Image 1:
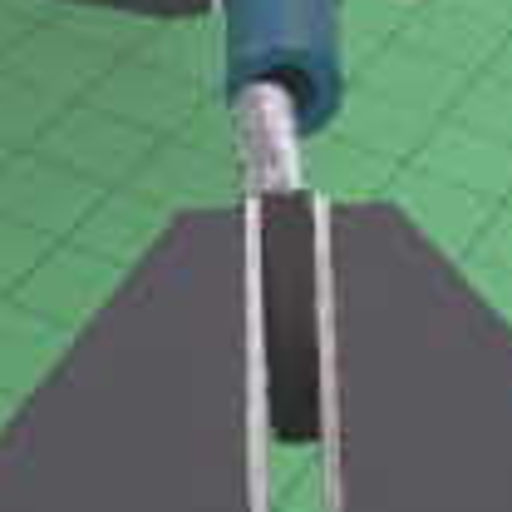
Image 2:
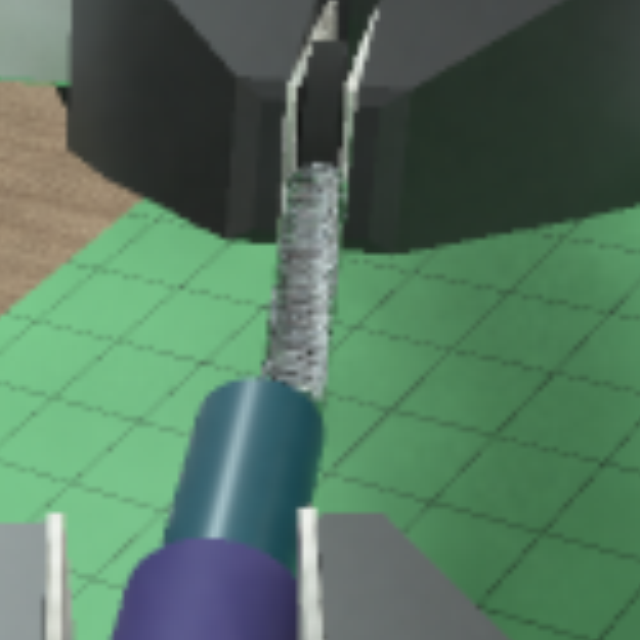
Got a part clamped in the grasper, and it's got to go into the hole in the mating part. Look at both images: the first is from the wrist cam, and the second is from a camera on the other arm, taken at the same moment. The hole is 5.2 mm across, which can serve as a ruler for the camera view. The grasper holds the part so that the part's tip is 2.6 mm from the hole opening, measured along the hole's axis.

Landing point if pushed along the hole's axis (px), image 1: (262, 94)

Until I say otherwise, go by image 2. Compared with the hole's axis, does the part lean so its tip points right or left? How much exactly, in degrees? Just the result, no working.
Right, 4°
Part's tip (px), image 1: (262, 111)
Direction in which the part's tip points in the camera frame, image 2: [-0.18, 0.74, -0.65]
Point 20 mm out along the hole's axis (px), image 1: (289, 239)

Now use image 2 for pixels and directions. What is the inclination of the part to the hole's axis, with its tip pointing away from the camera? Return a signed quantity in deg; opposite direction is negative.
7

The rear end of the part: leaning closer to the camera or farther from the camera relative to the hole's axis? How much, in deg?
Closer, 7°
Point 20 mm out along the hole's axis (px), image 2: (296, 277)
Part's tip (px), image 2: (289, 409)
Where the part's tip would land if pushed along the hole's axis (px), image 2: (285, 430)
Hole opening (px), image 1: (284, 93)
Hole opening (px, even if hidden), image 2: (260, 427)
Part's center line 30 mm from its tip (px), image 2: (320, 158)
